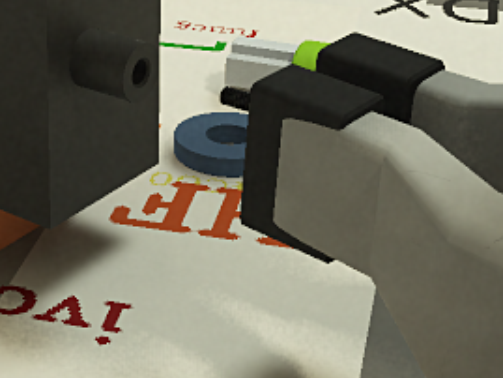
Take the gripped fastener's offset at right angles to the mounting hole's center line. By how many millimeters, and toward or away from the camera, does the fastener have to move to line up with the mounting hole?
1.3 mm toward the camera.
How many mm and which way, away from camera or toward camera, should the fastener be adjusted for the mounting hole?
1.3 mm toward the camera.
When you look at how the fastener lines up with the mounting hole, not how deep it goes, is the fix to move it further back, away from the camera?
No
